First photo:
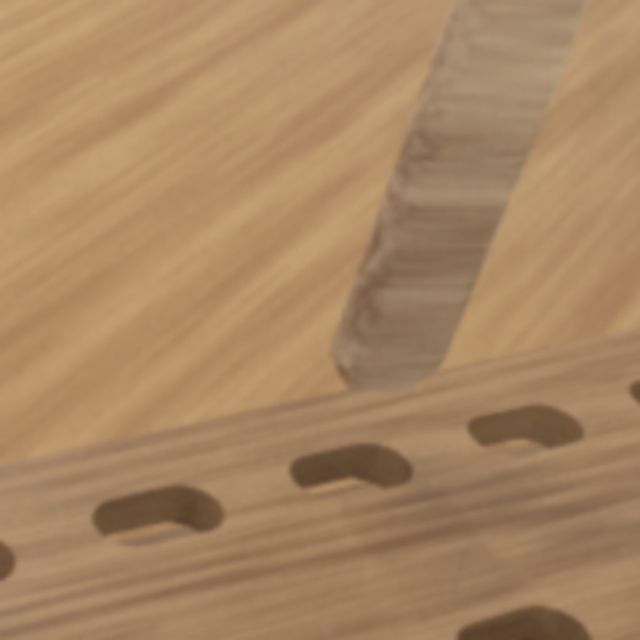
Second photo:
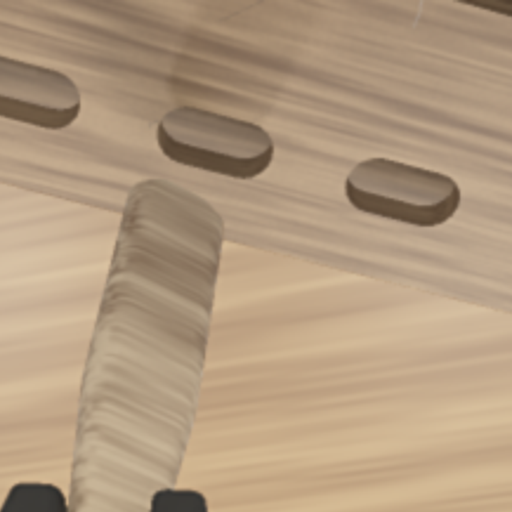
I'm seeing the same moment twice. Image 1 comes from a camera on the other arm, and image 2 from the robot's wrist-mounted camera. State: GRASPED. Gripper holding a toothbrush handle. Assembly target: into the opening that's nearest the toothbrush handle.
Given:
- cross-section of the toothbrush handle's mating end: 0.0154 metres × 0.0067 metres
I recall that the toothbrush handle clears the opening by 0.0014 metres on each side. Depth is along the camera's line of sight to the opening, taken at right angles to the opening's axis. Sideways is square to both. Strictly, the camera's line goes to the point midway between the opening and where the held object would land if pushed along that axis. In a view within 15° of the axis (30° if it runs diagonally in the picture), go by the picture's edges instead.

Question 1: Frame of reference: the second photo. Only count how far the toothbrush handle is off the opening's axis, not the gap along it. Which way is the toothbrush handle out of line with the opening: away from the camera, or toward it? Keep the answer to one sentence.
It is out of line away from the camera.
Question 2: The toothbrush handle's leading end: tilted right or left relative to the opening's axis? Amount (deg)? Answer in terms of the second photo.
right, 1°
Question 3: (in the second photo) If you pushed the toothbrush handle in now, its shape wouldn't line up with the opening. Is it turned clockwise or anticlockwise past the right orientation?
It's turned clockwise past it.
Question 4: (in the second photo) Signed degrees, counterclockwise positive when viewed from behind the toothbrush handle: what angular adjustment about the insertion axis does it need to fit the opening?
+14
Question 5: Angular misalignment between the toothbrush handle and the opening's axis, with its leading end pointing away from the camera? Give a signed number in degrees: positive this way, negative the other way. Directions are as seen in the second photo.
-2
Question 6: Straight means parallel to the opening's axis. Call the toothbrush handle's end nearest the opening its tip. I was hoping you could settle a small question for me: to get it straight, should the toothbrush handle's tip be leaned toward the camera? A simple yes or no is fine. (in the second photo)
No
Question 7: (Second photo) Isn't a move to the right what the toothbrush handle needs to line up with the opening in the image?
Yes
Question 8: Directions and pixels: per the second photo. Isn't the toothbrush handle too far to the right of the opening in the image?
No
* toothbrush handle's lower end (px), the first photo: (376, 383)
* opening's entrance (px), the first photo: (351, 470)
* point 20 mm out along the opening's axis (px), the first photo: (402, 342)
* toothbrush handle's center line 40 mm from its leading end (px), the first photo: (490, 82)
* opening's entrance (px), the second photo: (215, 143)
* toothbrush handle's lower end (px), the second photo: (179, 198)
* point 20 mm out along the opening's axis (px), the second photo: (206, 213)
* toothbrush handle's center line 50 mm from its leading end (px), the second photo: (134, 422)
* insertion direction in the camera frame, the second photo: [0.09, -0.73, 0.68]
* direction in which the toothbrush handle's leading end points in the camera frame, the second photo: [0.12, -0.75, 0.65]
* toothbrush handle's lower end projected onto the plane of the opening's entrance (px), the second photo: (184, 165)
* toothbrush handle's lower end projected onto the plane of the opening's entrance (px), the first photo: (351, 444)
